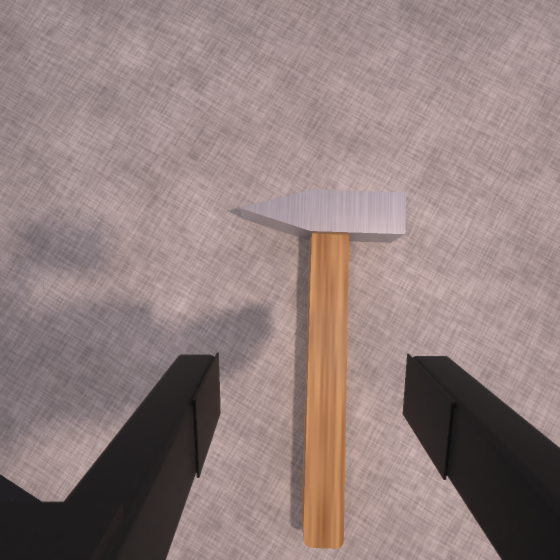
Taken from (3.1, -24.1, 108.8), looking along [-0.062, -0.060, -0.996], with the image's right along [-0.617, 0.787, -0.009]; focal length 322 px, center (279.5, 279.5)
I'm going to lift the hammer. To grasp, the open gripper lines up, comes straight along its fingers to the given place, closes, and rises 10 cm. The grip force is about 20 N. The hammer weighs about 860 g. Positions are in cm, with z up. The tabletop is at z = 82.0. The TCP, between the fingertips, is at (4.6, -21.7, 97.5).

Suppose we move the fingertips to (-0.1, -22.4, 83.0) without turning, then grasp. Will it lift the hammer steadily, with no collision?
No.

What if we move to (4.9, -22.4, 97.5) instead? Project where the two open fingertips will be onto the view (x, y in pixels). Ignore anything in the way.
(197, 378) and (381, 379)

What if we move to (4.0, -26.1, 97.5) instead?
(133, 291) and (312, 292)

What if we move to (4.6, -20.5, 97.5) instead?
(247, 406) and (433, 407)
